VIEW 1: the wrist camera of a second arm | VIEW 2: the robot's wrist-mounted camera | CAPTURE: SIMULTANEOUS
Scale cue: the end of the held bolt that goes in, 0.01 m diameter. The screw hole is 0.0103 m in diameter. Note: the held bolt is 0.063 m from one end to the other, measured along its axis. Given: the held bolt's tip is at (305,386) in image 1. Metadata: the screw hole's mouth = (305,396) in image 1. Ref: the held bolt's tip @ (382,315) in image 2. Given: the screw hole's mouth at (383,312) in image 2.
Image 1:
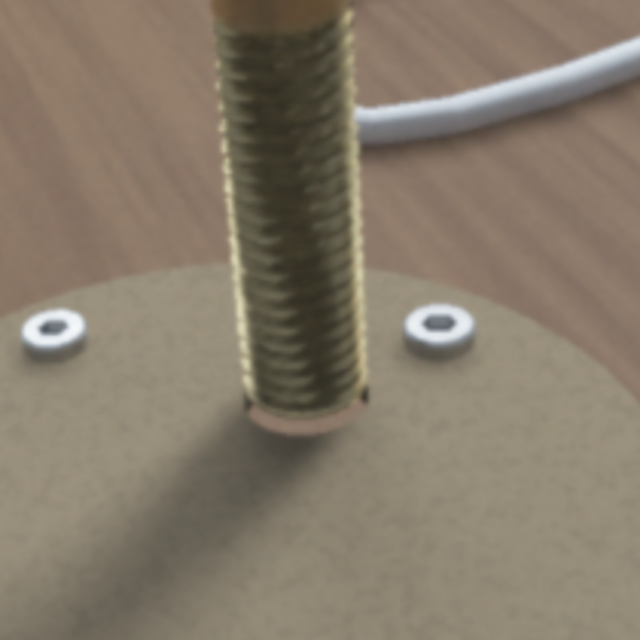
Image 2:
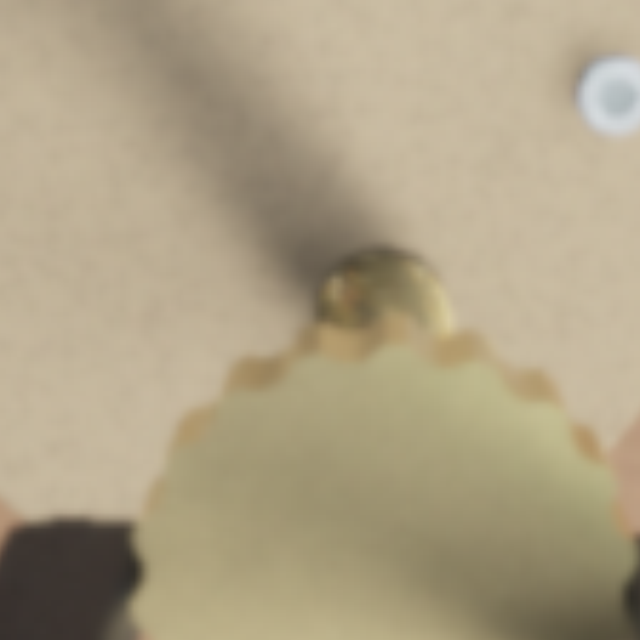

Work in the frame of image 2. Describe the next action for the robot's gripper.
It's lined up and straight, so push it straight in.
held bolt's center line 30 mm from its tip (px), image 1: (283,44)
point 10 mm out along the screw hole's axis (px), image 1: (299,294)
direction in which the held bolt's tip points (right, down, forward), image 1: [0.15, 0.79, 0.59]
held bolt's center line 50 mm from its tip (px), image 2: (383,508)
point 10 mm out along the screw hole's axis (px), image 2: (383,341)
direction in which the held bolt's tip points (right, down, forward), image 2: [0.00, 0.04, 1.00]
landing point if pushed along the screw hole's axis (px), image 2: (382,312)
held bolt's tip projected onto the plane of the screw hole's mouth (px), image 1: (306,396)
